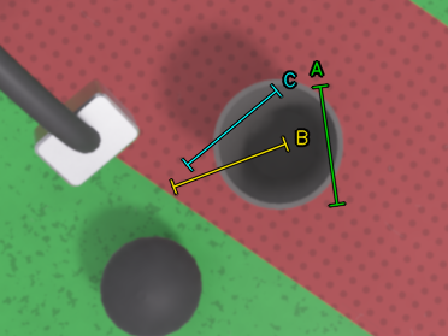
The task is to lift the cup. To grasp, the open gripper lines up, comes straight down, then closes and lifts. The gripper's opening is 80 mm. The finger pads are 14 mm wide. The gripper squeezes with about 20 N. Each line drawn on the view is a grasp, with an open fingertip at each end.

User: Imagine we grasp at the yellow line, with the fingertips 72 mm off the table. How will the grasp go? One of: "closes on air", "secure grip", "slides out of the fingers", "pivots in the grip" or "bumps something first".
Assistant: secure grip
